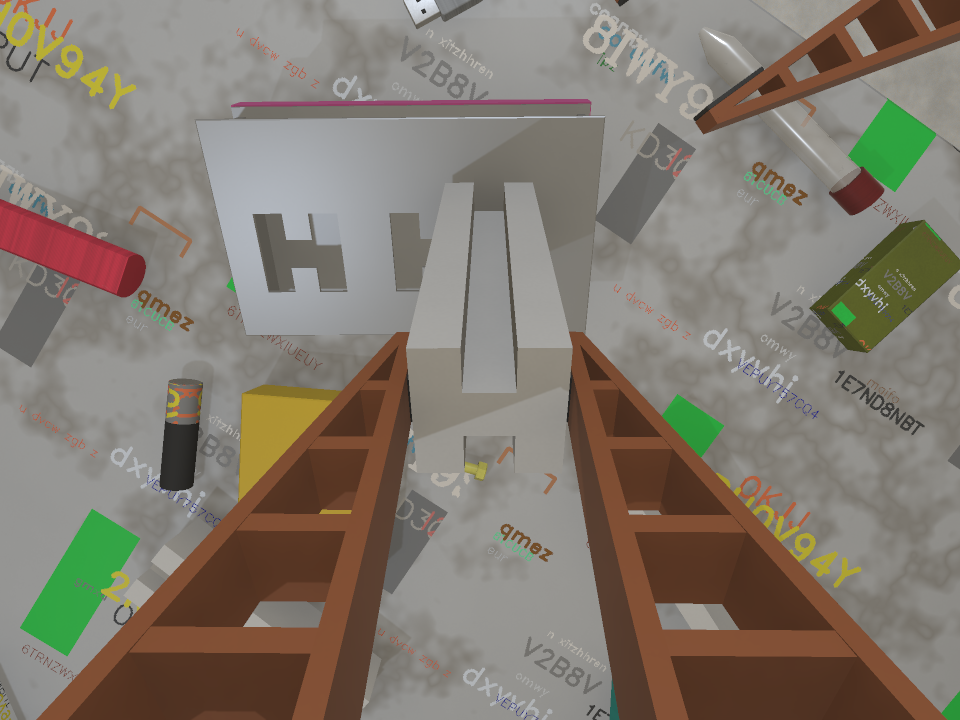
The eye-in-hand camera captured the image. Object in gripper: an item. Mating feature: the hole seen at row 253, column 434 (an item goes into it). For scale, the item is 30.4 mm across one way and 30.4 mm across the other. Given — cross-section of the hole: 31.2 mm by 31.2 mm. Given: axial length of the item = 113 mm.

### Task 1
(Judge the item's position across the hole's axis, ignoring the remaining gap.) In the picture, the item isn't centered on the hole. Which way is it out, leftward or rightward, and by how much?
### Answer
Rightward, 19 mm

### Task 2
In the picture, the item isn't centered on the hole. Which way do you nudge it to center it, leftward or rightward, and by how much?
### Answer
Leftward, 19 mm

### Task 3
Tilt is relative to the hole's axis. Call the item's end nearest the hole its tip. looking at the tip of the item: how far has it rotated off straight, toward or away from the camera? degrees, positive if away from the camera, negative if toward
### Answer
-2°

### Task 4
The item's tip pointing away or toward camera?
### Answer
toward

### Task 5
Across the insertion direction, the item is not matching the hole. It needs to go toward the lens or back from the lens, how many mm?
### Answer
Back from the lens, 15 mm.

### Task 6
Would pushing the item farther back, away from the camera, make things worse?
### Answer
No

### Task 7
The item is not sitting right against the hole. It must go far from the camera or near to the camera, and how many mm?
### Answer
Far from the camera, by 15 mm.
